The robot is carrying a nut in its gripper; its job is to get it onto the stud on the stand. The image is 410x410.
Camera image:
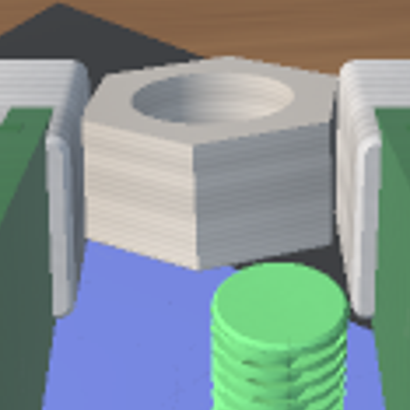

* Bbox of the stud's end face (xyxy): [212, 260, 348, 346]
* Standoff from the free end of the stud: 9 mm
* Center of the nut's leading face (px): (216, 216)

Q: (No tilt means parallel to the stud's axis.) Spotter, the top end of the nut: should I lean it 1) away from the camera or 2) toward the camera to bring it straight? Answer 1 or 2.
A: 2

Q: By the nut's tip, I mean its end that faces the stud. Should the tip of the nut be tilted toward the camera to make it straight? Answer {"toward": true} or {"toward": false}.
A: {"toward": false}
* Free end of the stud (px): (280, 301)
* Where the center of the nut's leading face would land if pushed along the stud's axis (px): (217, 302)
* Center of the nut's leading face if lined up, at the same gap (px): (282, 215)
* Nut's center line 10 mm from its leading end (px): (212, 99)
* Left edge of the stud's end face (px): (212, 301)

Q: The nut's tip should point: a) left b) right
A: a

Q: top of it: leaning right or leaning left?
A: left
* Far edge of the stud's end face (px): (279, 260)
